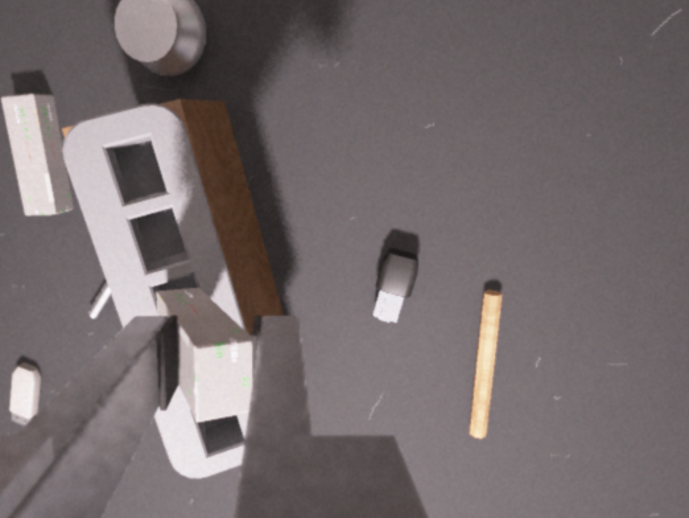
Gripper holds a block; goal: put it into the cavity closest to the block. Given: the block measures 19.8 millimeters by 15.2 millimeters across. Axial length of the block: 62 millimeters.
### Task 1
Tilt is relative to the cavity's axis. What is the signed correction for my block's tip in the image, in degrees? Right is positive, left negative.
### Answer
11.6°
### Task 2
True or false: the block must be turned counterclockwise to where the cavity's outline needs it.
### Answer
True
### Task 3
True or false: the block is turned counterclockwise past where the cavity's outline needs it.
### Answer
False
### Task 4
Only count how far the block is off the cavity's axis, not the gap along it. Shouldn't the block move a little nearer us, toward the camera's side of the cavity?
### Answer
Yes
